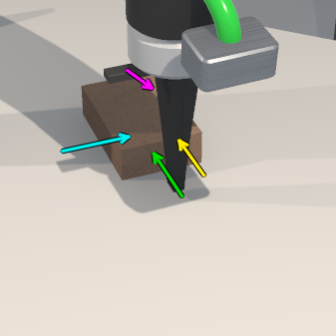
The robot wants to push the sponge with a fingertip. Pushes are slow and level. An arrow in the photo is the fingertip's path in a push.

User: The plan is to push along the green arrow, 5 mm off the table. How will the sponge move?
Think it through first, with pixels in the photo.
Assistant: The push goes from (182, 196) to (153, 153).
In the photo, it goes mostly up.
The center of mass is at (139, 122). Projected to the push's height, it's at (139, 132).
The push's line passes through the center of mass.
Pushing up, through the center of mass, slides it with almost no turn.
Answer: It slides along with almost no turn.
